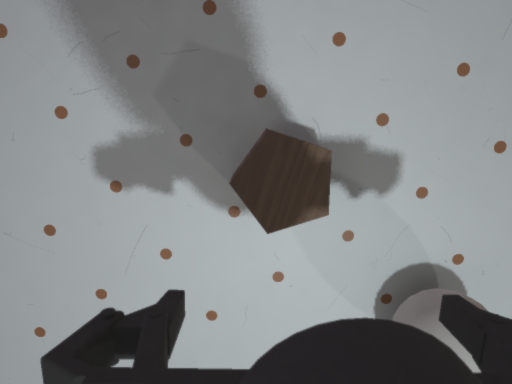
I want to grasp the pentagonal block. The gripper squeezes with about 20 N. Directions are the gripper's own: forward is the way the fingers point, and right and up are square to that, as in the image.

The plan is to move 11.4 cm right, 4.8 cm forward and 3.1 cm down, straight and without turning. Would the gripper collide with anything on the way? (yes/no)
no
